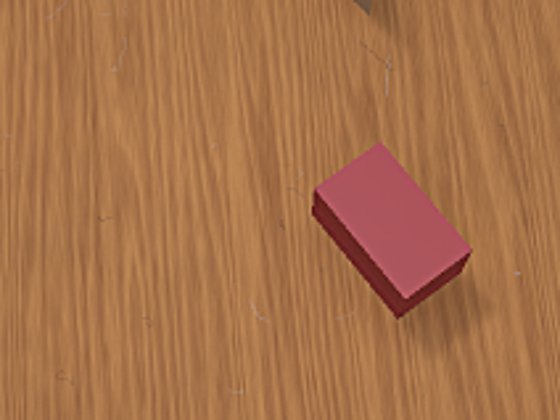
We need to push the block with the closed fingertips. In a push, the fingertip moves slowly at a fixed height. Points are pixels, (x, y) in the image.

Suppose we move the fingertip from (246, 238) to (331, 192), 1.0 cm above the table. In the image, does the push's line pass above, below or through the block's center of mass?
Above it

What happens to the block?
It slides, and turns clockwise by about 20° (seen from above).
